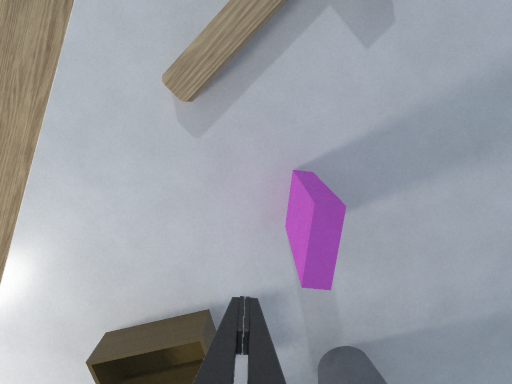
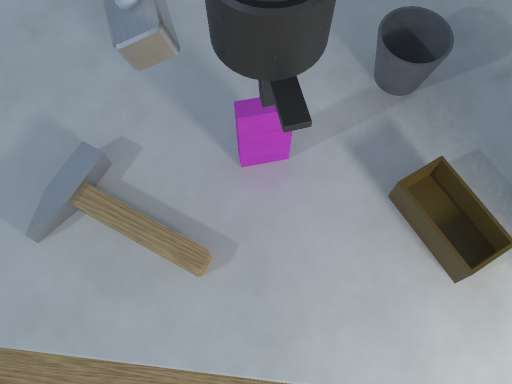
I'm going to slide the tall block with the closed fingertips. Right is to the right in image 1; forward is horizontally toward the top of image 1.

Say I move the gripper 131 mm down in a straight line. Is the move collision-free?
Yes.
